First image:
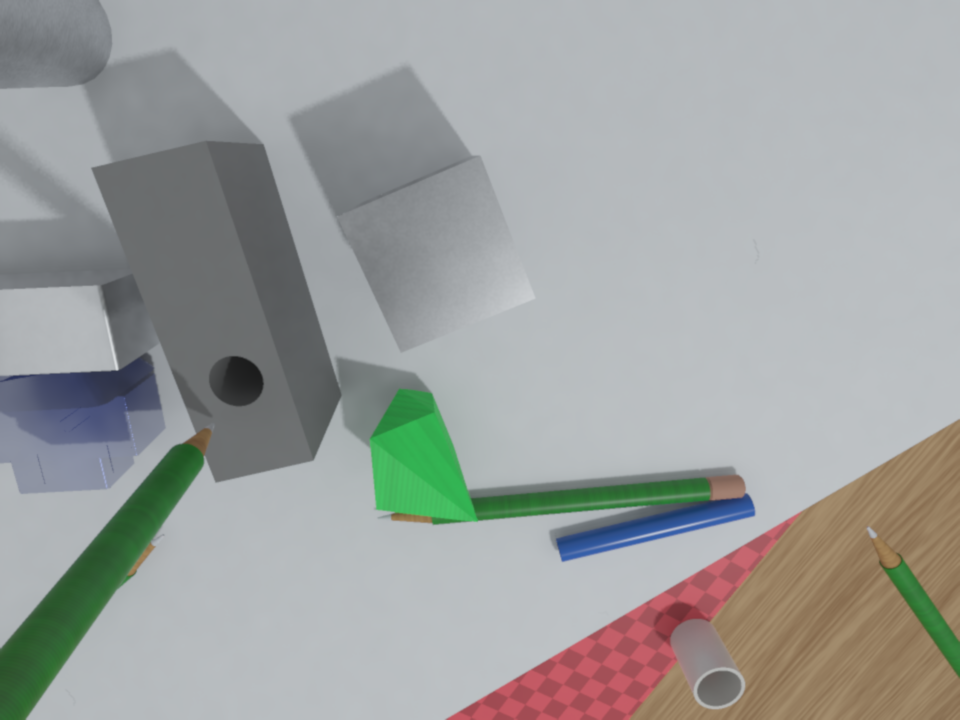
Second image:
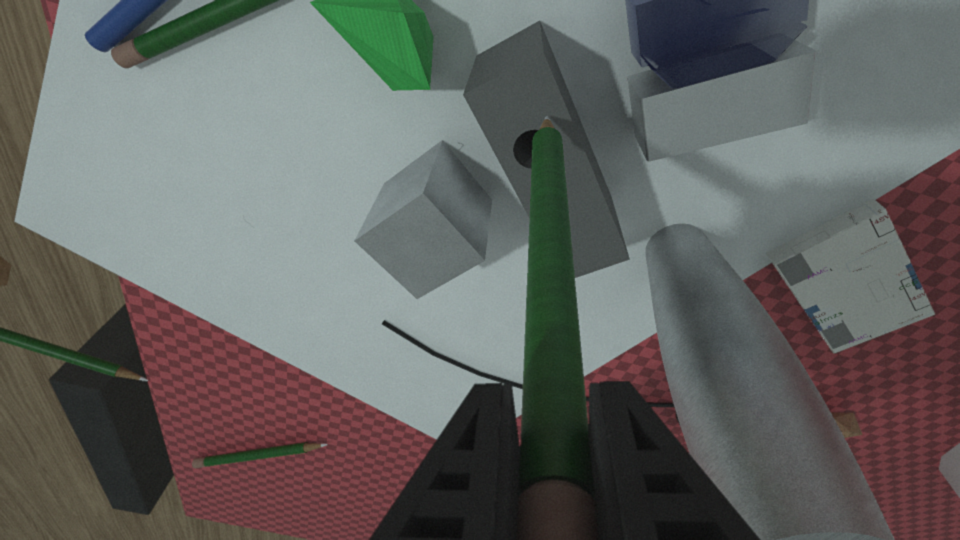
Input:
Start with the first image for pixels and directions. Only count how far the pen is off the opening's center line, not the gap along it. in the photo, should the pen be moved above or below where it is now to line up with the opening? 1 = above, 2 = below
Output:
1
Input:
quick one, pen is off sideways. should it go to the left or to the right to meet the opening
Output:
to the right
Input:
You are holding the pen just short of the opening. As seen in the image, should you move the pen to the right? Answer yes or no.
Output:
Yes
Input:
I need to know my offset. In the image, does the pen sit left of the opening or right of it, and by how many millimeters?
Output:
Left of it, 6.6 mm
